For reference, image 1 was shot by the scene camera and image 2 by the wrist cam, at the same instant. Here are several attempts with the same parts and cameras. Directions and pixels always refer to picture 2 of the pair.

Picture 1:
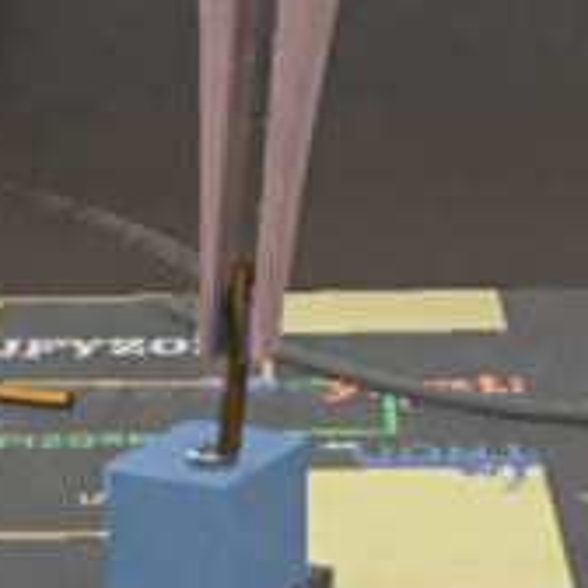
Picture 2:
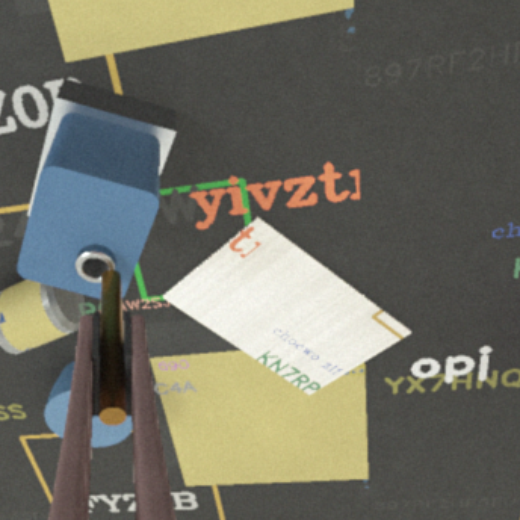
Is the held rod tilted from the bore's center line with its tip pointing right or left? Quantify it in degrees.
5° left

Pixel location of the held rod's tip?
[111, 277]

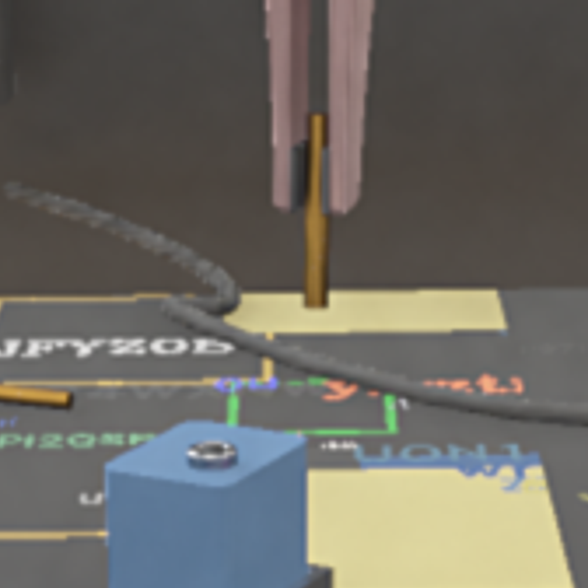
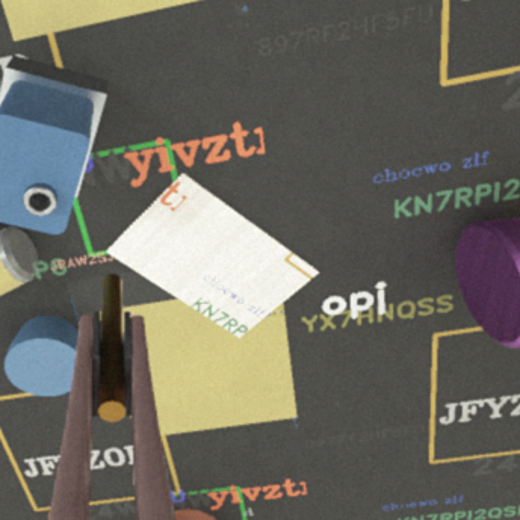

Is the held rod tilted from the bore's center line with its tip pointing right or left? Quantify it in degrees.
1° left

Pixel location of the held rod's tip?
[112, 281]
